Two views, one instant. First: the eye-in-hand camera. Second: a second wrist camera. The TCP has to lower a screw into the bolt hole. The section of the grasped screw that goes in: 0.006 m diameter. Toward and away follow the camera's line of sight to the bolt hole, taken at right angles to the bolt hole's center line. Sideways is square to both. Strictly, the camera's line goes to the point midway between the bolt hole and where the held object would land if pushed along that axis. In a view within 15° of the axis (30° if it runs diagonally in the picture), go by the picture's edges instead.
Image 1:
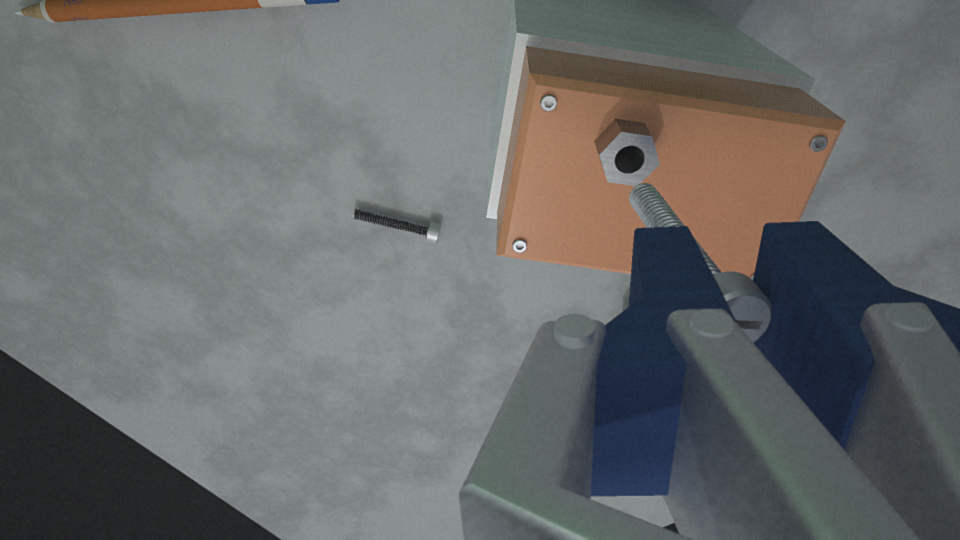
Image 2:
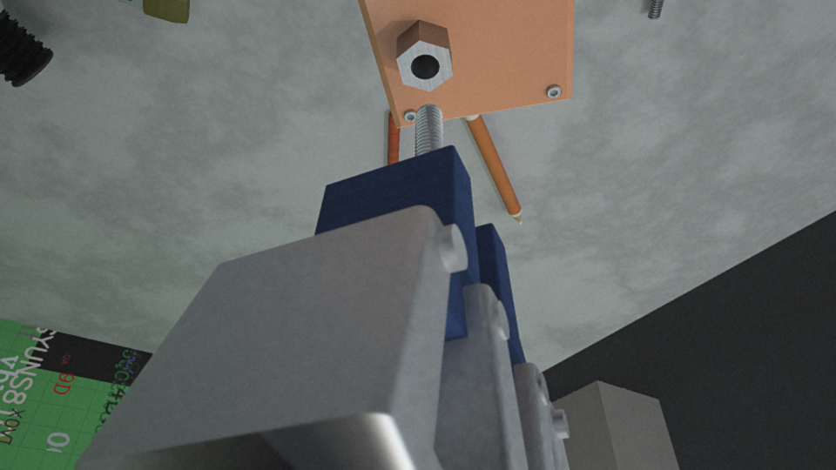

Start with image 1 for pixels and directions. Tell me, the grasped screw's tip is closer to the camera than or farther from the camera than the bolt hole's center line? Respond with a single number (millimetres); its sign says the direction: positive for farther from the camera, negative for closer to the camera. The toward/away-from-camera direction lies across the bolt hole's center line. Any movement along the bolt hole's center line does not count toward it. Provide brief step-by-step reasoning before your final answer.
Image 1: tip at (642, 195), bolt hole at (629, 159)
Image 2: tip at (429, 115), bolt hole at (425, 67)
Let g be the gap along the axis, d the offset away from image 1's camera, and s the offset to the right in image 1
s ≈ -0.5 mm
In image 1 it looks 7.7 mm out along the axis: 0.42 g + 0.91 d = 7.7
In image 2 it looks 10.0 mm out along the axis: 0.55 g - 0.59 d - 0.58 s = 10.0
Solving: g = 17.9 mm, d = 0.2 mm
Answer: 0.2
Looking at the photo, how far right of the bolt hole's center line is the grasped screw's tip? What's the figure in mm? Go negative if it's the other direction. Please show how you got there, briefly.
Tip at (642, 195), bolt hole at (629, 159)
Gap along the axis ≈ 17.8 mm
Pushed straight in, it lands at (627, 162)
Its miss has a component of 2.4 px left
Scale that way ≈ 4.51 px/mm
Offset = 2.4 / 4.51 = 0.5 mm
Answer: -0.5
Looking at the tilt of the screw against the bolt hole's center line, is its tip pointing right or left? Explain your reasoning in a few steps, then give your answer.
Tip at (642, 195)
10 mm back along its center line: (658, 217)
If it were straight, that would be at (651, 217)
The difference has a component of 6.1 px right
At about 5.38 px/mm, that's 6.1 / 5.38 = 1.1 mm
Its rear end leans asin(1.1 / 10) = 6° that way, so its tip points left
Answer: left
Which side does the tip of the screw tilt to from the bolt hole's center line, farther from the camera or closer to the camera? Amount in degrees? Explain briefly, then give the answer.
If it were straight, the screw would be seen about 28° from end-on
It's seen about 32° from end-on
Its rear end leans 32 - 28 = 4° farther from the camera, so its tip points closer to the camera
Answer: closer, 4 degrees
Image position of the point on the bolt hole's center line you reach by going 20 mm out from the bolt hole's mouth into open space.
(646, 197)
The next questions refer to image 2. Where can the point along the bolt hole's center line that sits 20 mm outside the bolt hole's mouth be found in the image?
(426, 121)
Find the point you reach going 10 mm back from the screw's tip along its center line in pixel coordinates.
(429, 141)
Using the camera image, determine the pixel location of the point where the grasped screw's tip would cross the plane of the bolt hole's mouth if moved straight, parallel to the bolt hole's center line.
(427, 67)
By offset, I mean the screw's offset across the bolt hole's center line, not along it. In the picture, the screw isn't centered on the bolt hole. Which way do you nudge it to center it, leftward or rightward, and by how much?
Leftward, 0.6 mm
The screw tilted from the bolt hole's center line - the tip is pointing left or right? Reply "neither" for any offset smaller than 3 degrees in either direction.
neither
